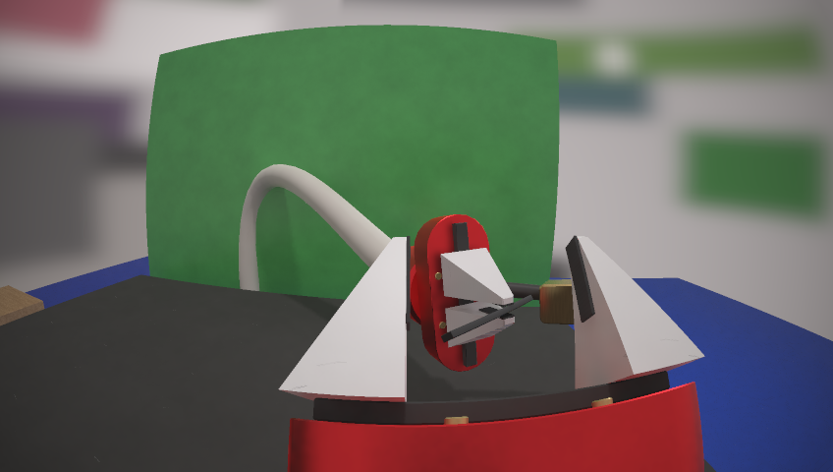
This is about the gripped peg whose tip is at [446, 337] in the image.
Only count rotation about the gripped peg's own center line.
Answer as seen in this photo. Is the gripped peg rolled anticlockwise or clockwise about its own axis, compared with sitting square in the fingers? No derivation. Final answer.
anticlockwise
